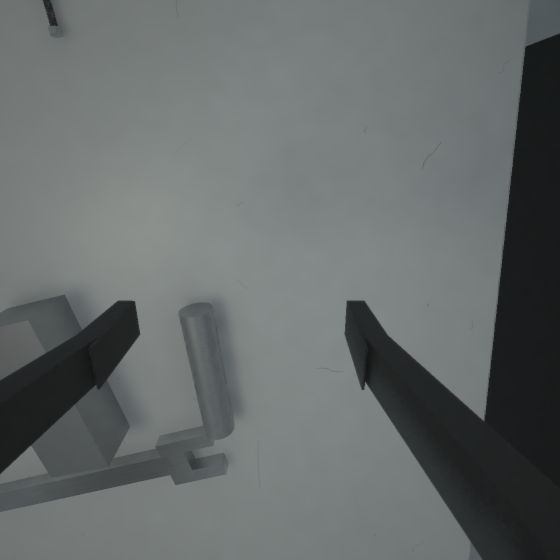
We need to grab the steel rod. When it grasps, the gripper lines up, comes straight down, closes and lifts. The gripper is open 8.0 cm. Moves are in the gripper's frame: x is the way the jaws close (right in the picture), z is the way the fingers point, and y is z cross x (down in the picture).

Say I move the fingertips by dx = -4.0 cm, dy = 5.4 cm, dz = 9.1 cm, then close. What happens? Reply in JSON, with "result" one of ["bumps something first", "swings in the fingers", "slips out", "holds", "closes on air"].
{"result": "holds"}

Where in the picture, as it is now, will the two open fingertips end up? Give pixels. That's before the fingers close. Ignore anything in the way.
[140, 328] and [259, 328]

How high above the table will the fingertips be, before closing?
0.9 cm
